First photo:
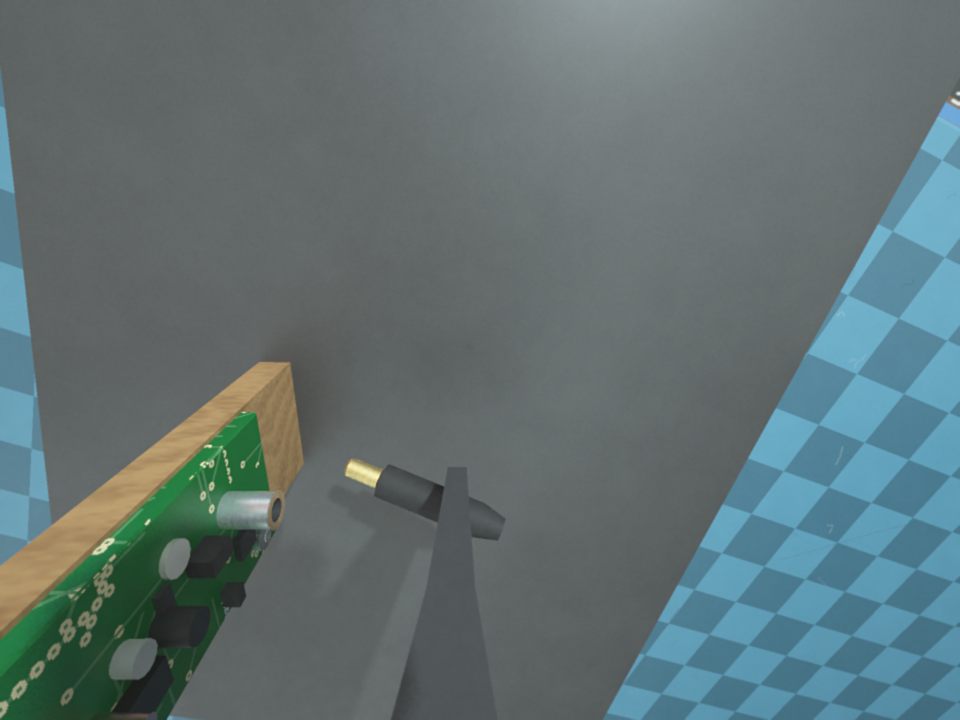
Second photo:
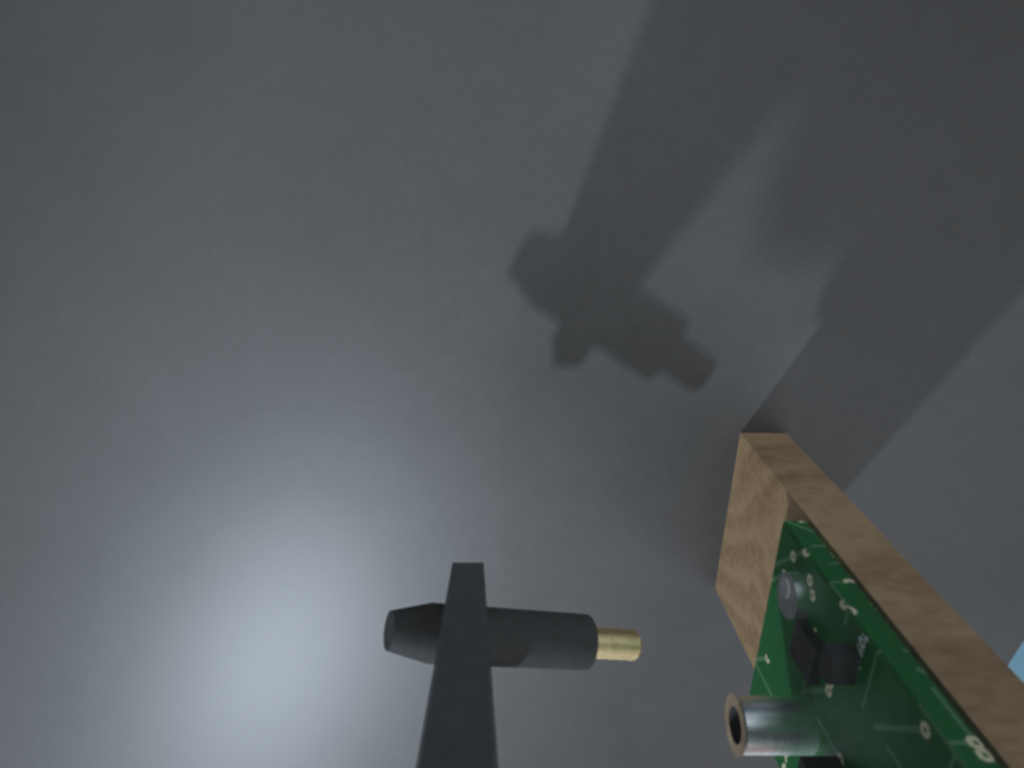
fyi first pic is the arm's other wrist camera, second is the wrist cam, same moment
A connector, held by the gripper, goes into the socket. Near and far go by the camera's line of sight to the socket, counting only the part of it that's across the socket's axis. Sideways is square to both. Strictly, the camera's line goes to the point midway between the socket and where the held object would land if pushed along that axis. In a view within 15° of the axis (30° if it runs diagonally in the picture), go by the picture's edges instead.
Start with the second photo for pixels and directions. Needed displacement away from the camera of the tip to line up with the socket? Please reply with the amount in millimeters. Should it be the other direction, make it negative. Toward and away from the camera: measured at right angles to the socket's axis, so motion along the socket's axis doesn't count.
-13.5
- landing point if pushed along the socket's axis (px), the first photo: (303, 465)
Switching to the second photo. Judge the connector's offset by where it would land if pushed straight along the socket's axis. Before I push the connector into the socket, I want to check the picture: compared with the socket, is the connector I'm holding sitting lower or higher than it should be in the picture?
higher
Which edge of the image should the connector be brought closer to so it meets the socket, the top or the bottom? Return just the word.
bottom
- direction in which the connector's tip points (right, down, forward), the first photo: [-0.93, -0.35, 0.09]
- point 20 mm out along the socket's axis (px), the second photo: (614, 725)
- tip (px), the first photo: (347, 466)
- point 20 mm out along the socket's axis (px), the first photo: (358, 510)
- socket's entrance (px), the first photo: (276, 510)
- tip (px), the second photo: (636, 644)
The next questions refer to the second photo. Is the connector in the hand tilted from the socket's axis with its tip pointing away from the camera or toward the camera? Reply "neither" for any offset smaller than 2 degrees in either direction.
away
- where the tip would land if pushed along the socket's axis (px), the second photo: (702, 645)
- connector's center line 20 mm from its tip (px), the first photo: (411, 492)
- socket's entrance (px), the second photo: (735, 725)
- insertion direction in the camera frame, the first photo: [-1.00, -0.02, -0.05]
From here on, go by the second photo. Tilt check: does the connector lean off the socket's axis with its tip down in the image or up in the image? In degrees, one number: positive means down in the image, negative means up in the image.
+2
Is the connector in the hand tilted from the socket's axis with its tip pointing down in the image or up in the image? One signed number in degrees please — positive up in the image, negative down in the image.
-2
